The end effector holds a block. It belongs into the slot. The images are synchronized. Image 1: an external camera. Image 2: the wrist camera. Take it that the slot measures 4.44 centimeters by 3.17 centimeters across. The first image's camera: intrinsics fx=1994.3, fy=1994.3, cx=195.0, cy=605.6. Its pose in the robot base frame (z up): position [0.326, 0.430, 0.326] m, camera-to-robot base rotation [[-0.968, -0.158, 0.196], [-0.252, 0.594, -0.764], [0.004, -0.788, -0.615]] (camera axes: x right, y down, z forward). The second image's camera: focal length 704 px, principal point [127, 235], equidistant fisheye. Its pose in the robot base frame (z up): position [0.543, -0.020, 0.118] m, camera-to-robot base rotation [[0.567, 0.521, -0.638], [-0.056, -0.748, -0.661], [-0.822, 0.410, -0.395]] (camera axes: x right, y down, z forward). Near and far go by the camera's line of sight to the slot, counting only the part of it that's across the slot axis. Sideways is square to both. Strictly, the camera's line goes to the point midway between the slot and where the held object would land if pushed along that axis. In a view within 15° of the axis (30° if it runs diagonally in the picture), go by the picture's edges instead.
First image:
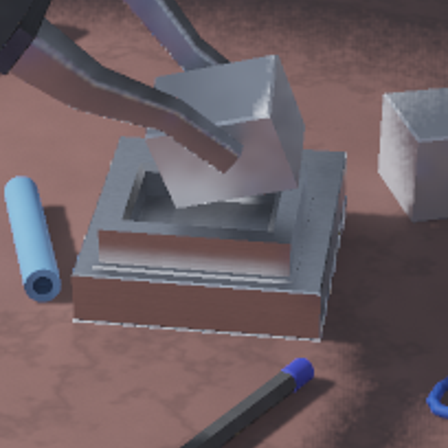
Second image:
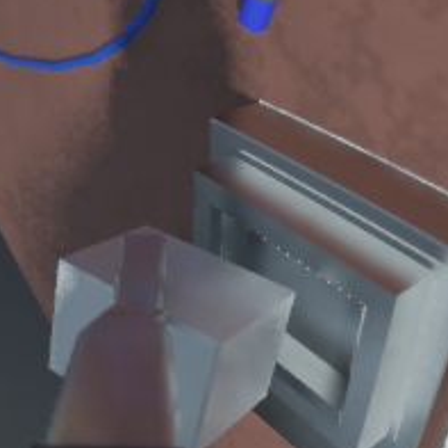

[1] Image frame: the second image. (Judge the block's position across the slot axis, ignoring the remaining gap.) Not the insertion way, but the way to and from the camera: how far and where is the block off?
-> 8 mm too far from the camera
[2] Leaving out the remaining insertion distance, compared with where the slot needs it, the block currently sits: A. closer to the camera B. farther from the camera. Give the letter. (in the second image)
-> B
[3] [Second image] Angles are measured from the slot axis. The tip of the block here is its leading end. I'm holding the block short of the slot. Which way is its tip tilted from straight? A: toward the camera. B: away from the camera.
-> B
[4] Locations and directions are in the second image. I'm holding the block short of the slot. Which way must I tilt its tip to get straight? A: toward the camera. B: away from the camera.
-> A
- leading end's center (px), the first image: [241, 169]
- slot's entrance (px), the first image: [205, 196]
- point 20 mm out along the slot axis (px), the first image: [204, 140]
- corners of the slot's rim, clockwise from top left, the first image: [145, 165], [279, 175], [267, 227], [128, 217]
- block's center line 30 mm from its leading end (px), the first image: [212, 98]
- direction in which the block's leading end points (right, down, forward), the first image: [0.32, 0.55, 0.77]
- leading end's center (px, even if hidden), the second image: [208, 308]
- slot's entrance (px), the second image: [275, 313]
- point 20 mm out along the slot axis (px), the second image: [208, 350]
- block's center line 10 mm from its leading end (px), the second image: [183, 322]
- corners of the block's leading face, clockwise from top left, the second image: [151, 228], [293, 292], [265, 389], [136, 321]
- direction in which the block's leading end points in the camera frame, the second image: [0.63, -0.24, 0.74]
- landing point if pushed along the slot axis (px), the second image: [241, 291]
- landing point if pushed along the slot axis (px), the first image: [241, 197]
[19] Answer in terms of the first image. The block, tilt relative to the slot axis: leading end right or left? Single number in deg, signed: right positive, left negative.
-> 18
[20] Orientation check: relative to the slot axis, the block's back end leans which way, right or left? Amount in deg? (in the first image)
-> left, 18°
